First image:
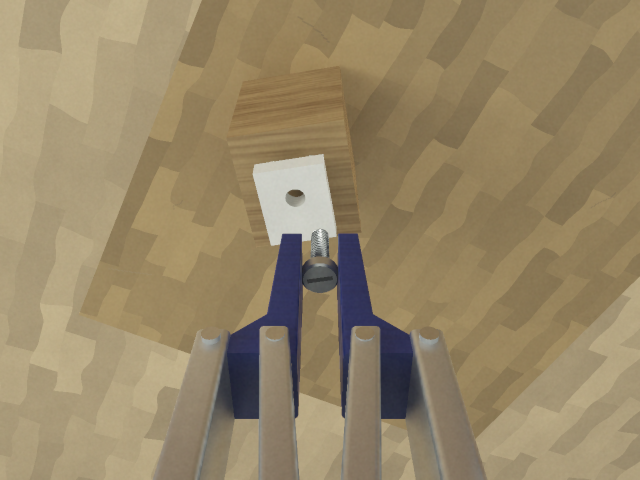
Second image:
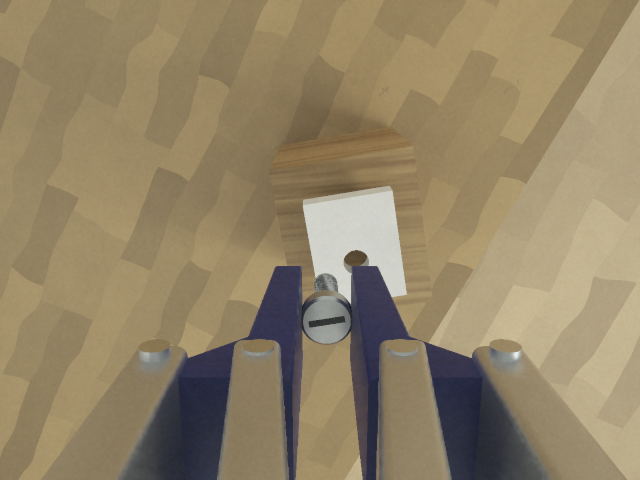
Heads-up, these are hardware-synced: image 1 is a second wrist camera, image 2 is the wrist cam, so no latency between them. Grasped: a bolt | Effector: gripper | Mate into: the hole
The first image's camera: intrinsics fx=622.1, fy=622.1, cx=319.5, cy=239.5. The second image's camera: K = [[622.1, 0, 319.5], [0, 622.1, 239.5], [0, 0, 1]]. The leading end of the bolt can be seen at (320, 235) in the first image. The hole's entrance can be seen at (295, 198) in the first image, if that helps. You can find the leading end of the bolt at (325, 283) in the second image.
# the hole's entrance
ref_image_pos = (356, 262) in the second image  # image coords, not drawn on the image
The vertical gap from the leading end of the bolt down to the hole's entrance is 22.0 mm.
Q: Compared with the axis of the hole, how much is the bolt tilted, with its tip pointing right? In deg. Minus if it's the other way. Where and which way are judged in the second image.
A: 0.0
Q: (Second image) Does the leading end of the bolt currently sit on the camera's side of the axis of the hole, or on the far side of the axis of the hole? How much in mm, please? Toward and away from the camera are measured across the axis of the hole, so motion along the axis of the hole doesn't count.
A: 2.5 mm to the camera's side
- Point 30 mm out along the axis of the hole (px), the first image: (292, 245)
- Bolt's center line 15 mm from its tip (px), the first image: (320, 262)
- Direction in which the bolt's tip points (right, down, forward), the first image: [0.00, -0.56, 0.83]
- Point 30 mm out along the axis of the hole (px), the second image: (363, 301)
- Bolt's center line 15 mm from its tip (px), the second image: (326, 306)
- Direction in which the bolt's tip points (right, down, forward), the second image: [0.00, -0.27, 0.96]
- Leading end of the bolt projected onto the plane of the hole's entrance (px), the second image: (325, 257)
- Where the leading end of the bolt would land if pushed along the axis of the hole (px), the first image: (320, 201)
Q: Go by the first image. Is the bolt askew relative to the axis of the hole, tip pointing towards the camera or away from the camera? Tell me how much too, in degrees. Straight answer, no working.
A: 0.0 degrees
